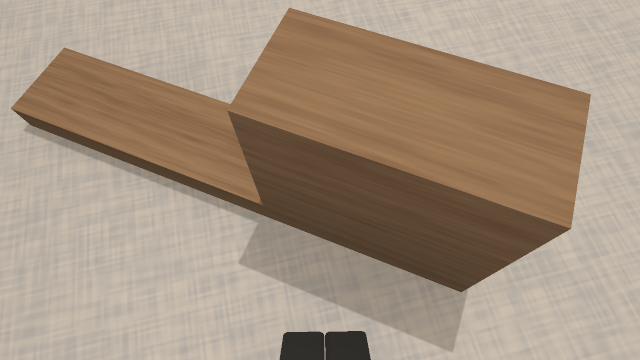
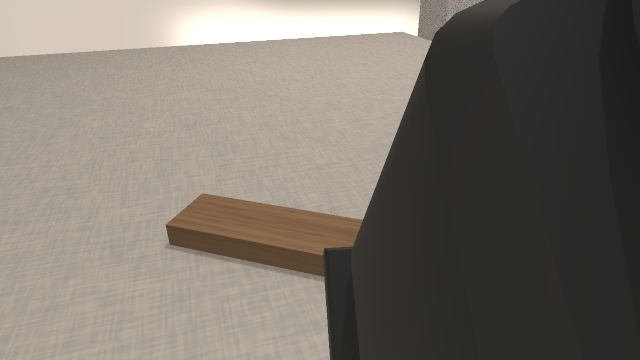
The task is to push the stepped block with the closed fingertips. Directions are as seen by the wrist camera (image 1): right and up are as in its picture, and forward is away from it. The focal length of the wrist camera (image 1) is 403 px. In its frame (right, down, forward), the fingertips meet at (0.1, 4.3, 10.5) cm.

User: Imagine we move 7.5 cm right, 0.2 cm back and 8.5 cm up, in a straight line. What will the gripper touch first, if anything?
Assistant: The stepped block

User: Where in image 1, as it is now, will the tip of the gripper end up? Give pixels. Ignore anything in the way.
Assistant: (619, 14)

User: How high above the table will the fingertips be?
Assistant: 5.0 cm

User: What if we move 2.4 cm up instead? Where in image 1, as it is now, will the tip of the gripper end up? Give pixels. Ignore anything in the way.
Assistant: (324, 253)

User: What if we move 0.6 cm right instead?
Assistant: (346, 345)

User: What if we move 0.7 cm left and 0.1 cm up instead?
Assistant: (298, 342)
